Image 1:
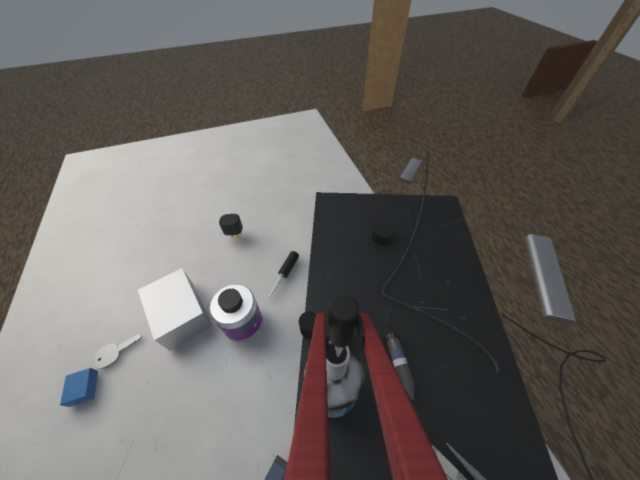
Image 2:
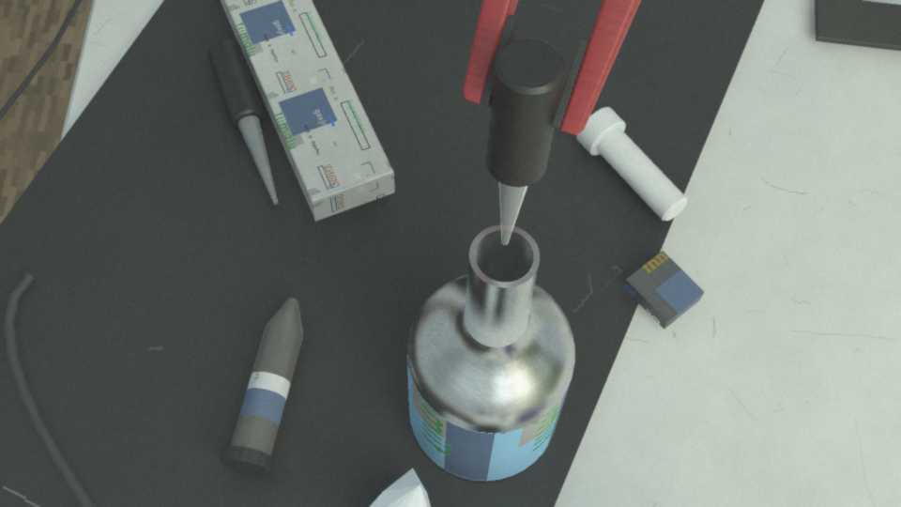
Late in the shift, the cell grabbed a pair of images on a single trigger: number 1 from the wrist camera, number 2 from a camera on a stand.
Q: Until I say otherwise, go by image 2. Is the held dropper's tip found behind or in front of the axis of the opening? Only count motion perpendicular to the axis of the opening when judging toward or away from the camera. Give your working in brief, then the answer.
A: Image 2: lower end at [504, 242], opening at [504, 255]
Image 1: lower end at [338, 355], opening at [336, 352]
Let g be the gap along the axis, d the offset away from image 2's camera, and s the offset to the right in image 2
s ≈ -0.4 mm
In image 2 it looks 3.8 mm out along the axis: 0.46 g + 0.89 d = 3.8
In image 1 it looks -1.8 mm out along the axis: 0.28 g - 0.89 d - 0.35 s = -1.8
Solving: g = 2.5 mm, d = 3.0 mm
So: behind

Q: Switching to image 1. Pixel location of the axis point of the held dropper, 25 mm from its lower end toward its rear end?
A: [339, 344]

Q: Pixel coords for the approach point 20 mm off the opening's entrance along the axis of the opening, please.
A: [337, 344]

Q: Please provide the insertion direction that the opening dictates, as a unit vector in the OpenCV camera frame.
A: [0.01, 0.62, 0.79]

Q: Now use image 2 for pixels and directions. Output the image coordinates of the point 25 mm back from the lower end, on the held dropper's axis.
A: [511, 198]

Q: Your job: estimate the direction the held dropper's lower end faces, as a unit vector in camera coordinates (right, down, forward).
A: [-0.02, 0.45, 0.89]

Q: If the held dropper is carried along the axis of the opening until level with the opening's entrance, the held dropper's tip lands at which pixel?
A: [504, 246]

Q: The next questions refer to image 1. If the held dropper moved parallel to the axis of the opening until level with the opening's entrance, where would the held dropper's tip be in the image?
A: [337, 356]
